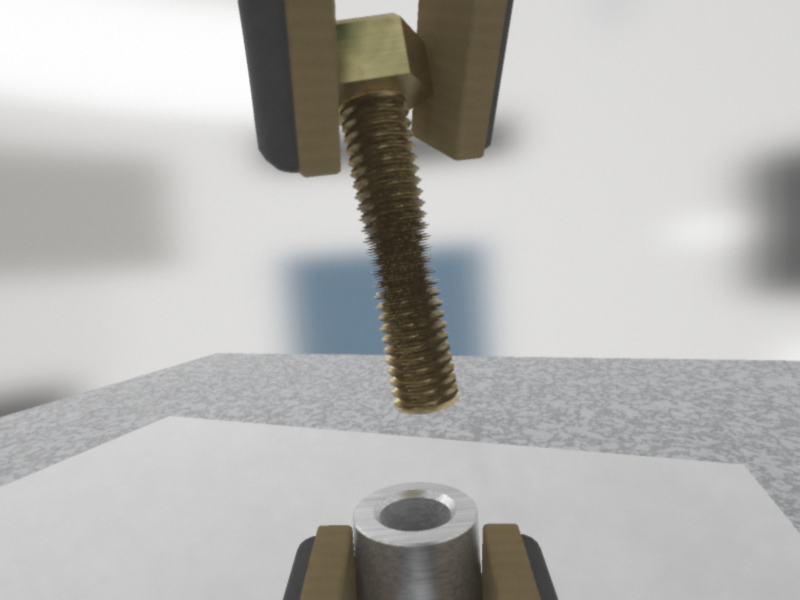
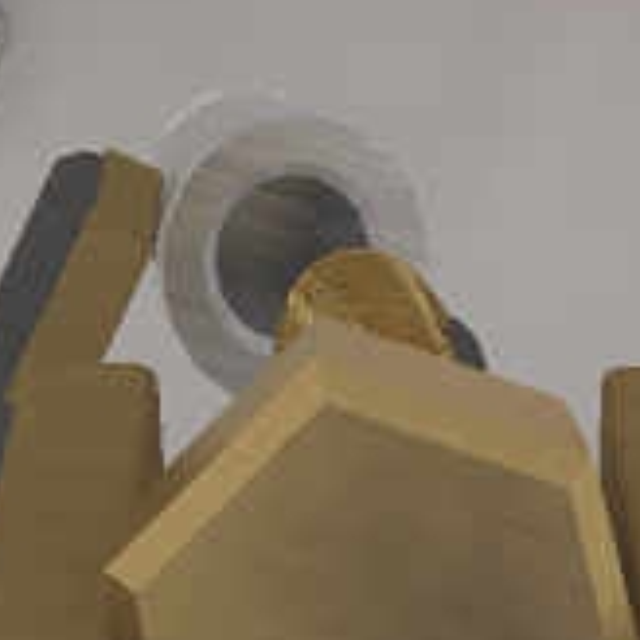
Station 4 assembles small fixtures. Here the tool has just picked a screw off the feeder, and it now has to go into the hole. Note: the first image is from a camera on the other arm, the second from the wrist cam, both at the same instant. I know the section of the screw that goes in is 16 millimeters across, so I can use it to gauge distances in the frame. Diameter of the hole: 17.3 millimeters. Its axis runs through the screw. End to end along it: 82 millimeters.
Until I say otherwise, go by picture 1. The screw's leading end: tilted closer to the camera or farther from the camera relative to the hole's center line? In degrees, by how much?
Farther, 4°
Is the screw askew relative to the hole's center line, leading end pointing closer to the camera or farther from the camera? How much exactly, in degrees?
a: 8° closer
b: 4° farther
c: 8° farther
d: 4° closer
b
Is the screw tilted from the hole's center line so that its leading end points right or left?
Right
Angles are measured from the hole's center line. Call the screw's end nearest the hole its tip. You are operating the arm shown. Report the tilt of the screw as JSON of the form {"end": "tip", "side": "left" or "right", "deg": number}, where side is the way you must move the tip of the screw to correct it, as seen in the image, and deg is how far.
{"end": "tip", "side": "left", "deg": 7}
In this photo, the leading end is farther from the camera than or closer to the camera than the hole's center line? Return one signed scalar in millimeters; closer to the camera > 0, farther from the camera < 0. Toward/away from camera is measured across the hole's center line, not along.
1
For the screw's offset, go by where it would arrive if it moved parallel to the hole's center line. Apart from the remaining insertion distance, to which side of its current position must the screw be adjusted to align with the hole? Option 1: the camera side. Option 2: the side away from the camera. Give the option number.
2
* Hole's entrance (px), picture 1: (414, 508)
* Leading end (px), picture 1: (427, 402)
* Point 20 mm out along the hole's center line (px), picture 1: (410, 425)
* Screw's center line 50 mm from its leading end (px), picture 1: (388, 191)
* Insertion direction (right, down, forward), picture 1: [0.06, 1.00, 0.02]
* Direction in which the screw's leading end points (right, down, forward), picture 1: [0.18, 0.98, 0.08]
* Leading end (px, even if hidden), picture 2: (362, 335)
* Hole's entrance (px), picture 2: (294, 259)
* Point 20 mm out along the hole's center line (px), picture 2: (318, 290)
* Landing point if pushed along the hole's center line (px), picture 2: (326, 289)
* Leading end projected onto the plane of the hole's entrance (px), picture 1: (433, 510)
